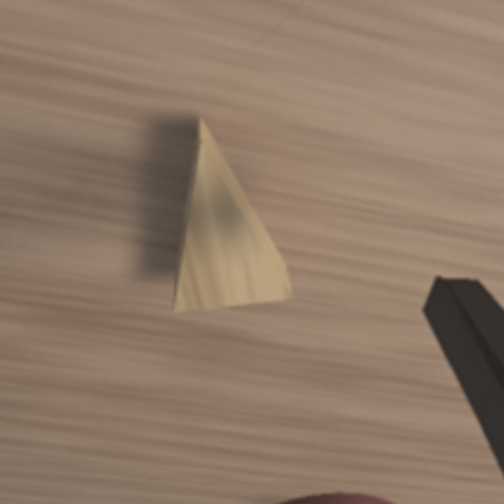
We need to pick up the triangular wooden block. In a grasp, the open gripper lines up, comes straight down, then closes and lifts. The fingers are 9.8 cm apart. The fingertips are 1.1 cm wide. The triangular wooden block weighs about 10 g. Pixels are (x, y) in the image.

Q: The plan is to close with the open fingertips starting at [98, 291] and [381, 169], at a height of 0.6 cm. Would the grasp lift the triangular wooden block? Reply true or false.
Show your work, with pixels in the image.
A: Way in: clear.
The fingers overlap it by 0.8 cm from their tips.
Width at the pads: 2.9 cm
Once gripped, the pads press on it about 15° from head-on.
Weight: about 10 g
Center of mass: [222, 243], 0.2 cm horizontally from the middle of where it's gripped
The pads can hold that.
Answer: true
